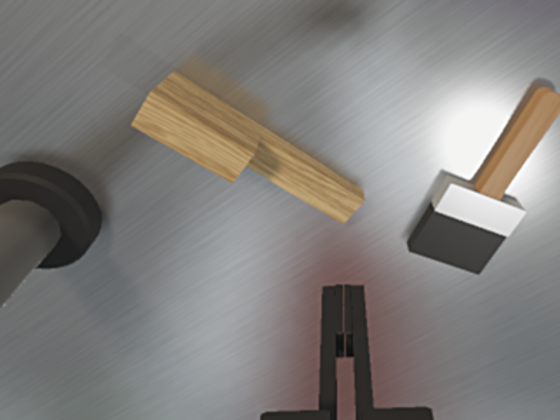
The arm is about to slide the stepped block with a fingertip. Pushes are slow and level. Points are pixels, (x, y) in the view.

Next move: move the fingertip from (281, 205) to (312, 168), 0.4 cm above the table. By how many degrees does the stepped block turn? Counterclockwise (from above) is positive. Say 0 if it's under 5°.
18
